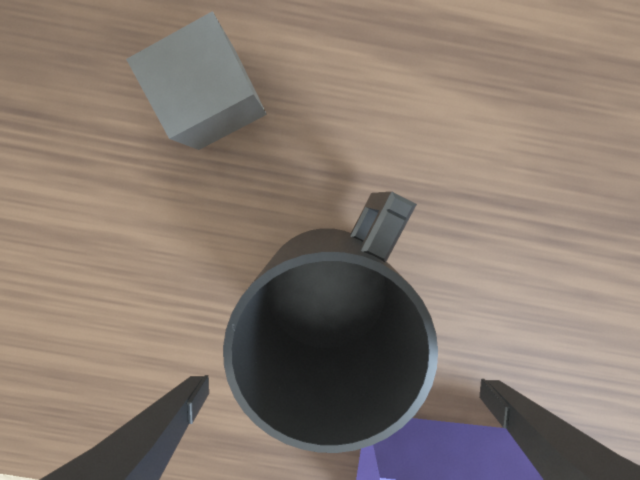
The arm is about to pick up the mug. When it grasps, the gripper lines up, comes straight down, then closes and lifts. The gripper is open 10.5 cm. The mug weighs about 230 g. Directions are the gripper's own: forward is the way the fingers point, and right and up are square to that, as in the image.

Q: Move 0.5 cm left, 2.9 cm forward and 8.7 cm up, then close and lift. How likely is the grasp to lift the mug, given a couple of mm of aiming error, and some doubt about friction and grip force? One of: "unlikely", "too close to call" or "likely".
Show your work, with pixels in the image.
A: Open fingertips: (214, 163) and (452, 165)
Their height above the table: 6.3 cm
Way in: clear.
Between the pads: nothing. They close 0.8 cm to the side of it.
Answer: unlikely
